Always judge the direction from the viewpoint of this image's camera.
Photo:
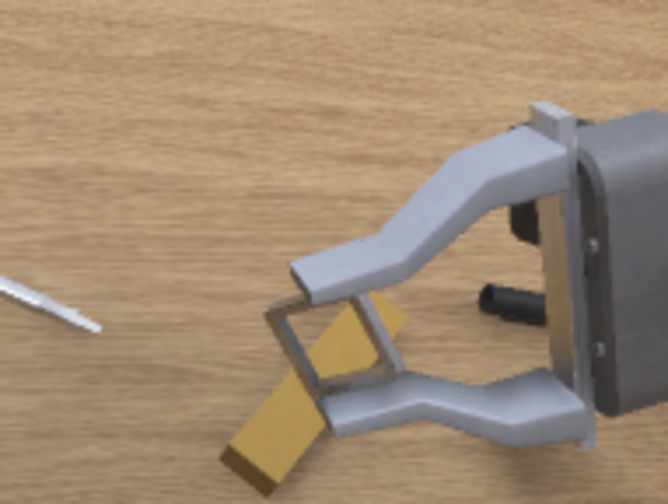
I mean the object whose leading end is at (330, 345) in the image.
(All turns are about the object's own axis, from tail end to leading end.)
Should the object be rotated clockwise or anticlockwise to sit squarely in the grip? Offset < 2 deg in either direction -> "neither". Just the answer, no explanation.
clockwise
